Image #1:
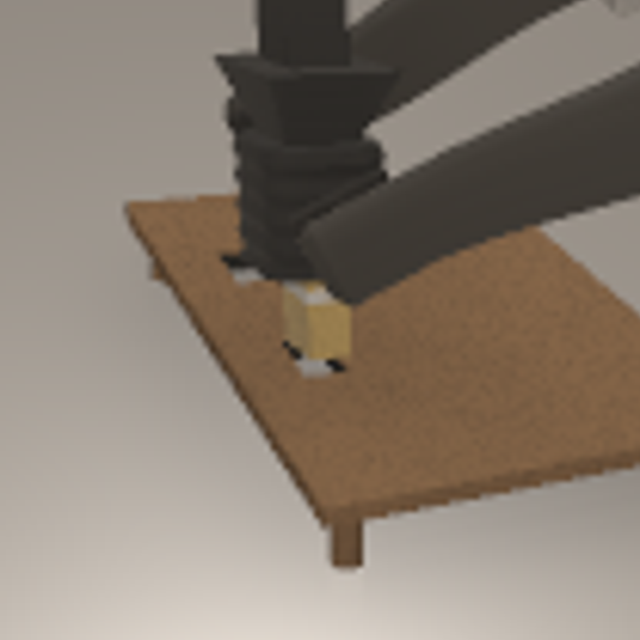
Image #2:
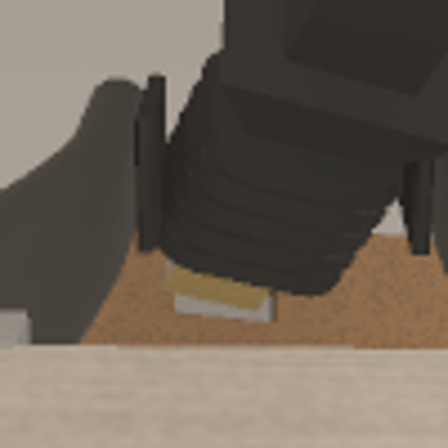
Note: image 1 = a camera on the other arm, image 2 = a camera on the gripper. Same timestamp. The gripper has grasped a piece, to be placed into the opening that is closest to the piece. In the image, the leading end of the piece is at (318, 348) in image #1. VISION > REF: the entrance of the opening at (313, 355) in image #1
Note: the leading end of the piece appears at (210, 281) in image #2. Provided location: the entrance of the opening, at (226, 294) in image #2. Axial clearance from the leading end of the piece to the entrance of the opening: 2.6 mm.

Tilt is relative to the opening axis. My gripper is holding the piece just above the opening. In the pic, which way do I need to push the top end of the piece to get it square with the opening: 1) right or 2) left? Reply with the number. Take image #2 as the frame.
2
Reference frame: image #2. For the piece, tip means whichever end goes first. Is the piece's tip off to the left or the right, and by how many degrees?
The left, 11°
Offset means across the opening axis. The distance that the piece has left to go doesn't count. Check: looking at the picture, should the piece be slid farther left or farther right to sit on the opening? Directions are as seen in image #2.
Farther right
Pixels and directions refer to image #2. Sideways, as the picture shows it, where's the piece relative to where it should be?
Too far left
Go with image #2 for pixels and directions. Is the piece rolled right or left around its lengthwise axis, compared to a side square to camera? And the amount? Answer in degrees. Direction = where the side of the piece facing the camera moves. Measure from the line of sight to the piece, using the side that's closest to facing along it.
Right, 23°
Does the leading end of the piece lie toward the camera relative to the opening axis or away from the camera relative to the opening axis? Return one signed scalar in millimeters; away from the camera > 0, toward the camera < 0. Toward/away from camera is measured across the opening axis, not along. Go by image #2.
-0.4
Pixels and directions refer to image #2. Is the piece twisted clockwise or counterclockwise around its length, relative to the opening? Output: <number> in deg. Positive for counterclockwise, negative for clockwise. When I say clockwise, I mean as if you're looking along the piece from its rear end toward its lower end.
0
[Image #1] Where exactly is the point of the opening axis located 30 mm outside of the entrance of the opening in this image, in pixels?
(312, 188)
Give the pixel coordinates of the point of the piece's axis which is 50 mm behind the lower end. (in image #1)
(302, 38)
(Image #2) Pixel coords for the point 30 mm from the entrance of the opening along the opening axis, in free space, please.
(265, 145)
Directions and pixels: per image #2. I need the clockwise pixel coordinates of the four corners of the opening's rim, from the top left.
(177, 267), (275, 278), (275, 322), (174, 311)
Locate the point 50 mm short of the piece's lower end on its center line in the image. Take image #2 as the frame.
(363, 25)
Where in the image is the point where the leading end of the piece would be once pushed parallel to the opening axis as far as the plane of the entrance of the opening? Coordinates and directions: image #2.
(208, 292)
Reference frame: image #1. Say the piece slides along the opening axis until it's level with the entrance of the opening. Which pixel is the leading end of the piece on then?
(318, 362)
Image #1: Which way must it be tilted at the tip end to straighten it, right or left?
left
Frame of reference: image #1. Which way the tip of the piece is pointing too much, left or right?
It points too much to the right.
